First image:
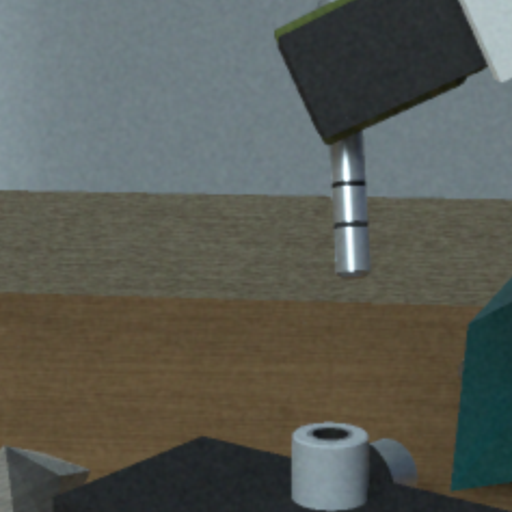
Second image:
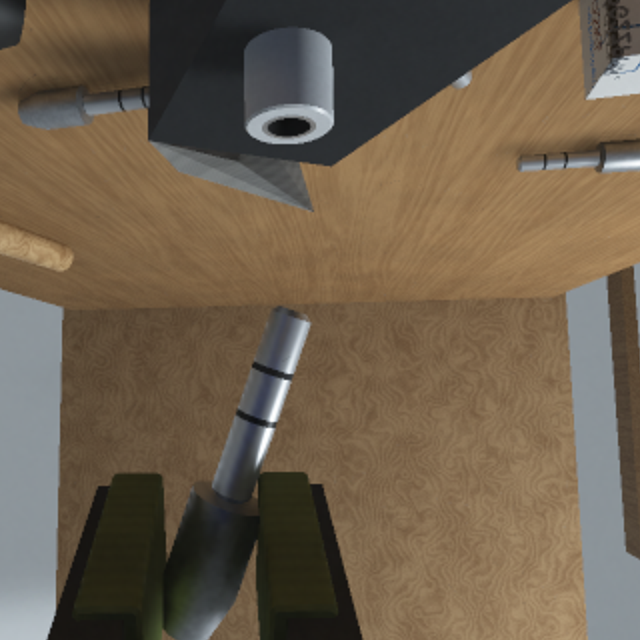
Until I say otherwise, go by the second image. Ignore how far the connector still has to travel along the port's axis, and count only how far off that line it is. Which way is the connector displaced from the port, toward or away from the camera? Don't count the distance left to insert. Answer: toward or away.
toward
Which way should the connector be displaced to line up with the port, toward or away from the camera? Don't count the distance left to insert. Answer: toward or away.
away
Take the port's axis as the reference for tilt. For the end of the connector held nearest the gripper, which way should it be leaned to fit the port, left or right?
right
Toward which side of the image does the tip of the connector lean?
Right
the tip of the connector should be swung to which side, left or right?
left
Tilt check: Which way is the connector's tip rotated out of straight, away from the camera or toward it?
The tip is rotated 7° toward the camera.
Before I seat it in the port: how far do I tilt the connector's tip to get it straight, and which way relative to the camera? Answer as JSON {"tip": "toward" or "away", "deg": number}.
{"tip": "away", "deg": 7}
